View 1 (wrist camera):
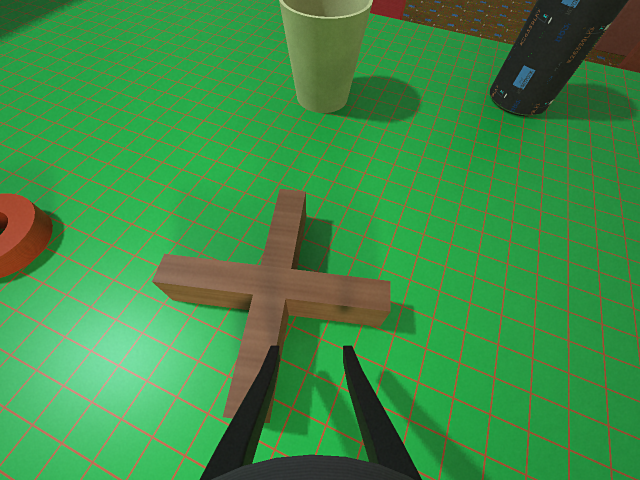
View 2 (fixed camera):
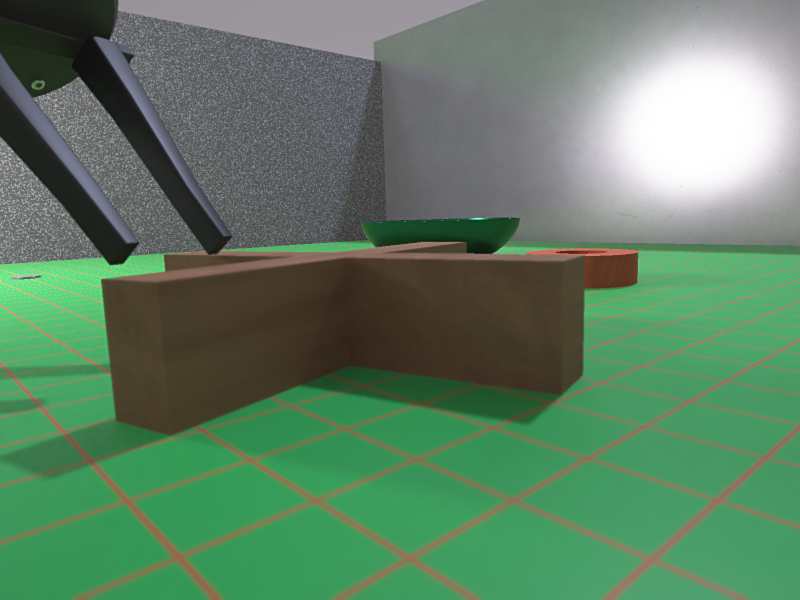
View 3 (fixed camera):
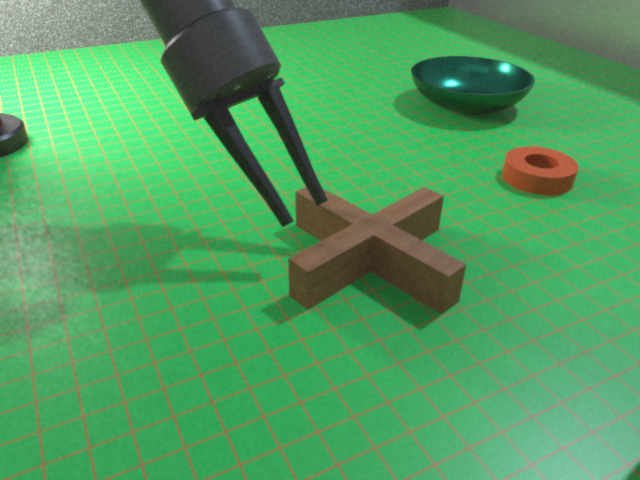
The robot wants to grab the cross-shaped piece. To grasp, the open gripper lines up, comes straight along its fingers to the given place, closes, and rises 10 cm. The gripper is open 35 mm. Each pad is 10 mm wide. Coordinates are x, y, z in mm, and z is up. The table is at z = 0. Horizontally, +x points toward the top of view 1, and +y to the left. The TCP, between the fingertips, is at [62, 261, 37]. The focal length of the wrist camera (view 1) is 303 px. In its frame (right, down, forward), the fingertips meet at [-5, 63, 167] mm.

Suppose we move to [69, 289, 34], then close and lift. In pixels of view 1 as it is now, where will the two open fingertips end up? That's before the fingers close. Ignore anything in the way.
[231, 342] and [292, 342]

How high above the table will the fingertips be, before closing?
34 mm

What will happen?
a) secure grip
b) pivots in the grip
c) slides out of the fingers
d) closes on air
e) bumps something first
a

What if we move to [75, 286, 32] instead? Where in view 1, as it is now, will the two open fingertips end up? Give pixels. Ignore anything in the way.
[238, 333] and [297, 333]

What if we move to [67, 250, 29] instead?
[299, 349] and [358, 349]

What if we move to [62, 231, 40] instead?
[333, 353] and [397, 353]

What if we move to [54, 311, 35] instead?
[185, 370] and [251, 369]

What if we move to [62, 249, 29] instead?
[300, 357] and [361, 356]

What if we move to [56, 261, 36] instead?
[279, 365] and [343, 365]

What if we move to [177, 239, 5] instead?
[318, 218] and [359, 219]
